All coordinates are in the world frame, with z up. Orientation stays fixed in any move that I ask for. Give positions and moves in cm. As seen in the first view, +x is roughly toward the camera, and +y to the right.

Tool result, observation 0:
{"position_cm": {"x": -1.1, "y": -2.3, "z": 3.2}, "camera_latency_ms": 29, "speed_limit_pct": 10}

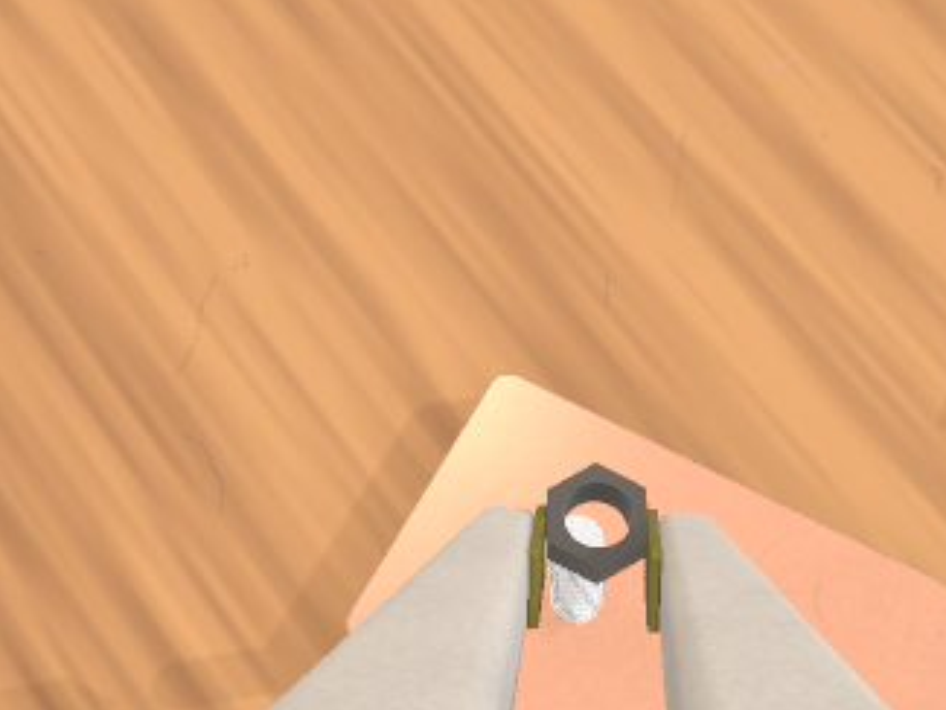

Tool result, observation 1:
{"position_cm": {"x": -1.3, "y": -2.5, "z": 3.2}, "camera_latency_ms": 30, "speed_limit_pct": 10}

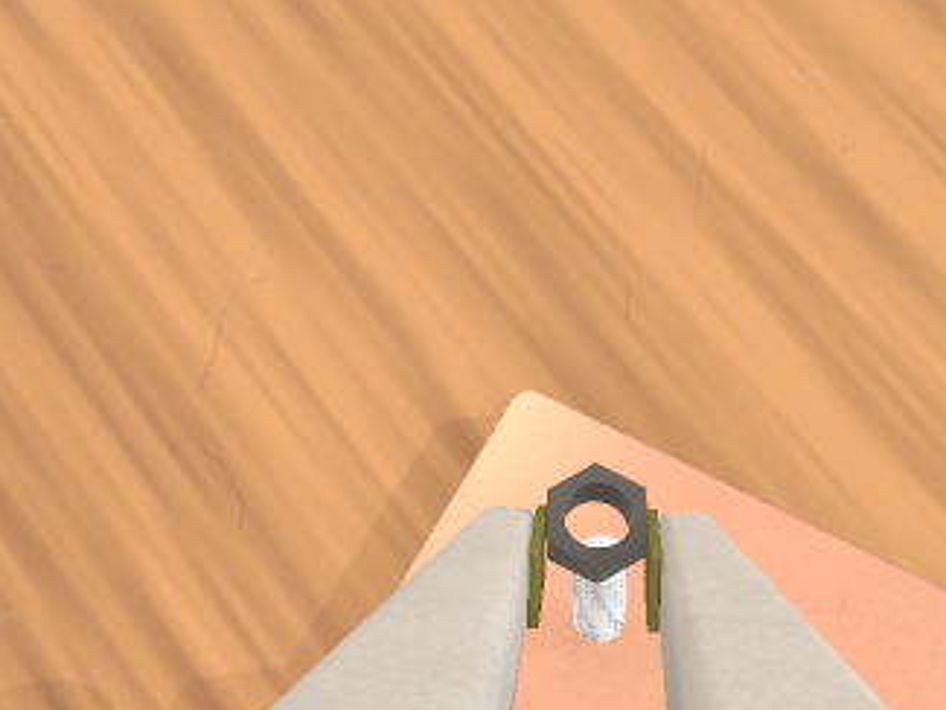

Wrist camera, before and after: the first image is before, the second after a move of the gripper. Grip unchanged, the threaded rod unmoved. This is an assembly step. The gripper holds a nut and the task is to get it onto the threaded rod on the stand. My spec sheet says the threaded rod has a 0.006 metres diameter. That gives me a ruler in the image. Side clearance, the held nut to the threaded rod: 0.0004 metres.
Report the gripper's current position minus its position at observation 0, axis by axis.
{"x": -0.2, "y": -0.2, "z": 0.0}
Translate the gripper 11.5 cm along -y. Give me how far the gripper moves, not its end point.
{"x": 0.0, "y": -11.5, "z": 0.0}
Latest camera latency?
30 ms
